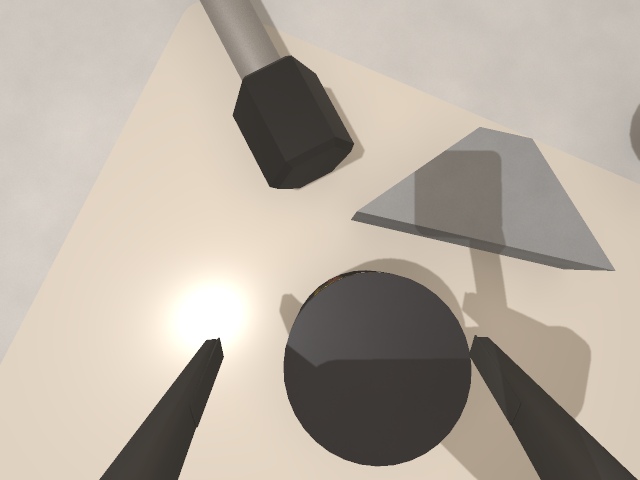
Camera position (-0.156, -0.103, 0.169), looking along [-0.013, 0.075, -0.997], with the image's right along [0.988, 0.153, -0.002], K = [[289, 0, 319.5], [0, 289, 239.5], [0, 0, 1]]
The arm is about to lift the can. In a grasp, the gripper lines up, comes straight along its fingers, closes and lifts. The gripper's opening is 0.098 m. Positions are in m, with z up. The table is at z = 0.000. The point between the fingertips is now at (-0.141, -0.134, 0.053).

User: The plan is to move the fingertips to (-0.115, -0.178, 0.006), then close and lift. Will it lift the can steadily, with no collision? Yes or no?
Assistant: No
